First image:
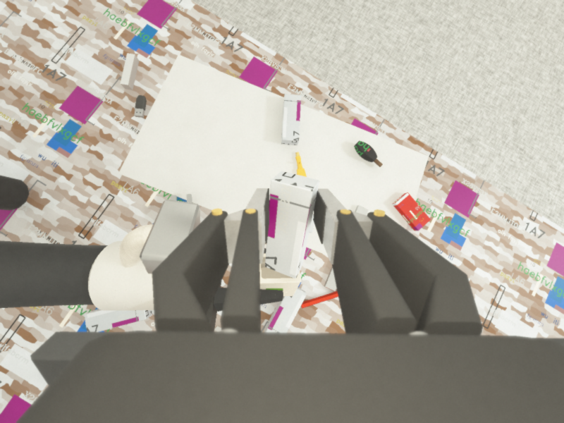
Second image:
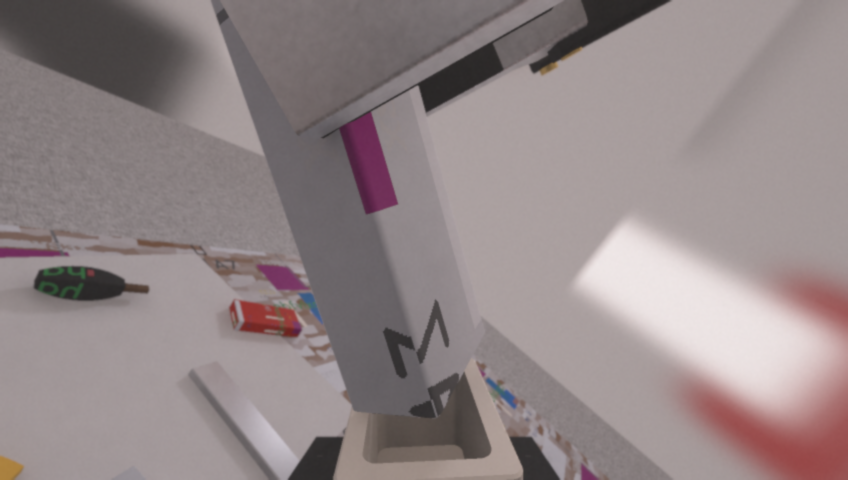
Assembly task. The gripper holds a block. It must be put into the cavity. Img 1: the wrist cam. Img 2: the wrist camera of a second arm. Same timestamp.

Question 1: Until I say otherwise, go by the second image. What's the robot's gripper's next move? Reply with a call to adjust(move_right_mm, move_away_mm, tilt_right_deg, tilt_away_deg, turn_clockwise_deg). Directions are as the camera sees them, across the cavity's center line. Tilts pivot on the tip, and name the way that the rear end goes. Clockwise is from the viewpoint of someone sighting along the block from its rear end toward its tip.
adjust(-0.7, -4.0, 16, 3, -30)
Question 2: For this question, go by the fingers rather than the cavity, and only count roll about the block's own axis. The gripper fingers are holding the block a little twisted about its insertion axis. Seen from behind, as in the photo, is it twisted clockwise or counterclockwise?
Clockwise
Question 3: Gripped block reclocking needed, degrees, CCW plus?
+23°
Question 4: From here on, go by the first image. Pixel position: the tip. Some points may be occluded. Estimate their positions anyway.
[283, 265]
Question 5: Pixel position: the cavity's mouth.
[278, 267]
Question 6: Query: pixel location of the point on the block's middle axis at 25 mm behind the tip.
[287, 242]
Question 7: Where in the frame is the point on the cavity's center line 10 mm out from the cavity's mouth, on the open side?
[280, 261]
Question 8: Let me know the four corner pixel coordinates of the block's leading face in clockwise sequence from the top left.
[273, 254], [301, 264], [295, 278], [265, 266]
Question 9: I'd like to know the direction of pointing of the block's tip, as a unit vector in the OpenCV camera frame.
[-0.08, 0.83, 0.55]
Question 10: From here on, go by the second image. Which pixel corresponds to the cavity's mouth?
[423, 401]
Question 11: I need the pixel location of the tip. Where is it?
[426, 368]
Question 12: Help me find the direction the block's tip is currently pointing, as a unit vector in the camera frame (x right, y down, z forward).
[0.27, 0.95, 0.15]
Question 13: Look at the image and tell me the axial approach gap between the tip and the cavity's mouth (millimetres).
4.4
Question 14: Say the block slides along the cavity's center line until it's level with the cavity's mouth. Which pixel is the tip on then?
[426, 389]
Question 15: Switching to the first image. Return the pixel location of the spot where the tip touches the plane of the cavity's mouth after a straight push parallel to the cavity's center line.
[283, 268]
